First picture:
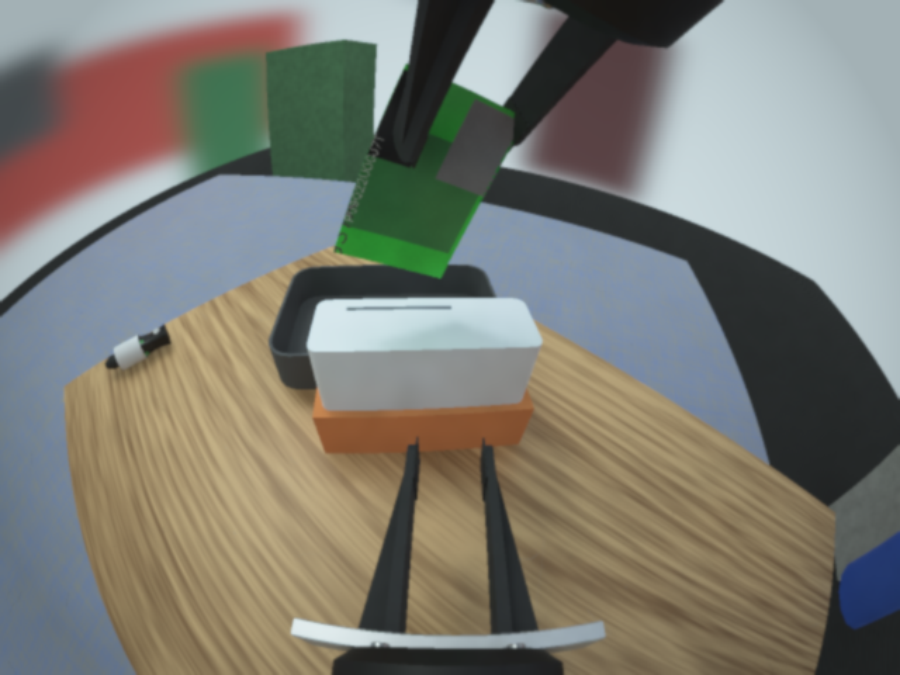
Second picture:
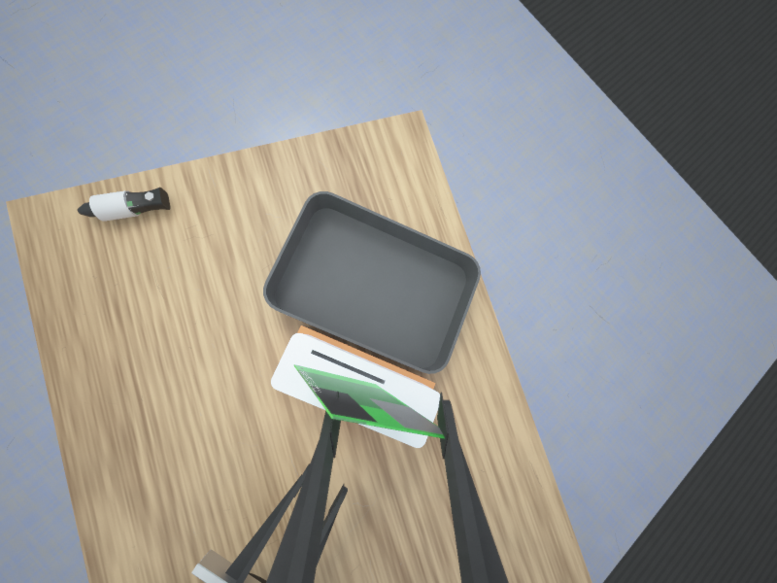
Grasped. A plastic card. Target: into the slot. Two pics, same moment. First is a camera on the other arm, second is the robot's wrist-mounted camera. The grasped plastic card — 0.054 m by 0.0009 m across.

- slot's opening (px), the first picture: (399, 307)
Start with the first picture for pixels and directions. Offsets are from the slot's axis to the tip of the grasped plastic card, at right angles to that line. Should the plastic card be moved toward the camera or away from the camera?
away from the camera
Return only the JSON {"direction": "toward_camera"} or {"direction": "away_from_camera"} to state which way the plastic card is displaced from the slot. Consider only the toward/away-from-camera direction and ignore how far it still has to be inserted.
{"direction": "toward_camera"}
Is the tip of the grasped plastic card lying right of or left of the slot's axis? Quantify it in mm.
5 mm left
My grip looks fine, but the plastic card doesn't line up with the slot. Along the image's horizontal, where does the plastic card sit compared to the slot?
To the left of it.
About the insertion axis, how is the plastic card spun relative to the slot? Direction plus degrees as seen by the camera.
CCW 7°
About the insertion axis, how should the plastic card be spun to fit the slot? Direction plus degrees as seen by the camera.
CW 7°
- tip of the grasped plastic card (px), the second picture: (336, 375)
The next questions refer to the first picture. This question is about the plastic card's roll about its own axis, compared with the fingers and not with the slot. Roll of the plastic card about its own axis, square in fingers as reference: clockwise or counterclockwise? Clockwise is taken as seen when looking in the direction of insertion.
clockwise
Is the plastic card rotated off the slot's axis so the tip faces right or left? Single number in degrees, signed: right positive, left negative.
-20
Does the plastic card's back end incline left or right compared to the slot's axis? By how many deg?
20° right
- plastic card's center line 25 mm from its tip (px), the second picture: (349, 386)
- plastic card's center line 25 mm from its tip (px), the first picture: (408, 218)
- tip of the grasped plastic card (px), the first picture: (389, 265)
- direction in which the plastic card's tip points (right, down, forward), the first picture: [-0.42, 0.71, 0.57]
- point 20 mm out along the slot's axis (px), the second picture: (348, 369)
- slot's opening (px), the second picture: (348, 367)
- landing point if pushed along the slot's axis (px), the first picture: (389, 314)
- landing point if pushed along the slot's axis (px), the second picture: (338, 371)
